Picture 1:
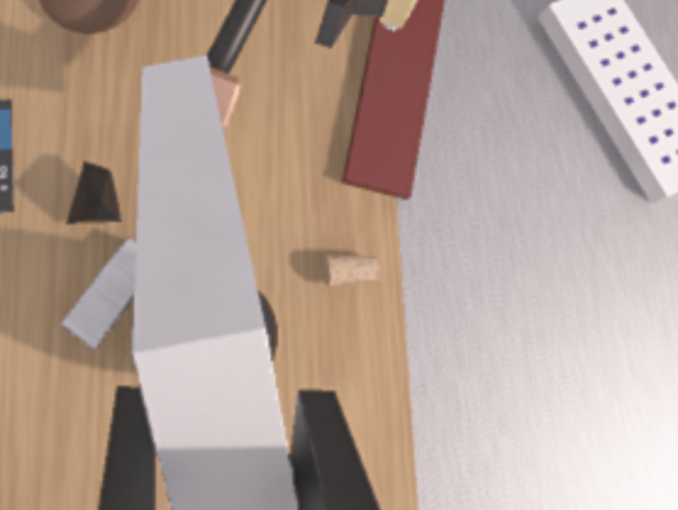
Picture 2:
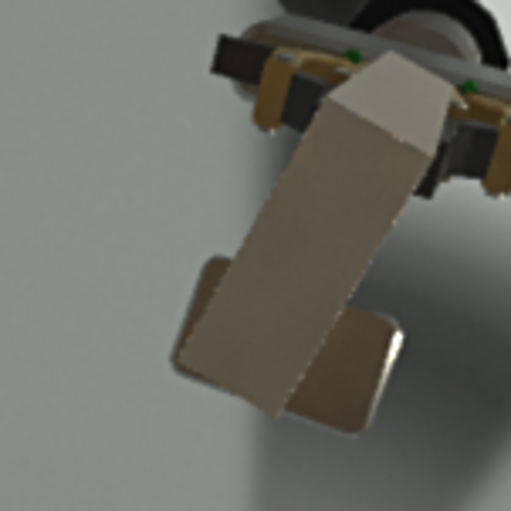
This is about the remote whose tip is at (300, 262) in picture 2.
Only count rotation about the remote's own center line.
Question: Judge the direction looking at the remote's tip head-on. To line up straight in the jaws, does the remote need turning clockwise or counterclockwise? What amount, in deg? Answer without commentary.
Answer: 14° counterclockwise

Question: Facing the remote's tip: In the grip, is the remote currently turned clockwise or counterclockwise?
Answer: clockwise

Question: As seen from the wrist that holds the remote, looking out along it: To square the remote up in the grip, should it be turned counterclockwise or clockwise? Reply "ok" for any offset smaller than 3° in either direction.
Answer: clockwise

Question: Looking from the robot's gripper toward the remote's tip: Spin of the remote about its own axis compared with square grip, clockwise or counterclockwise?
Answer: counterclockwise
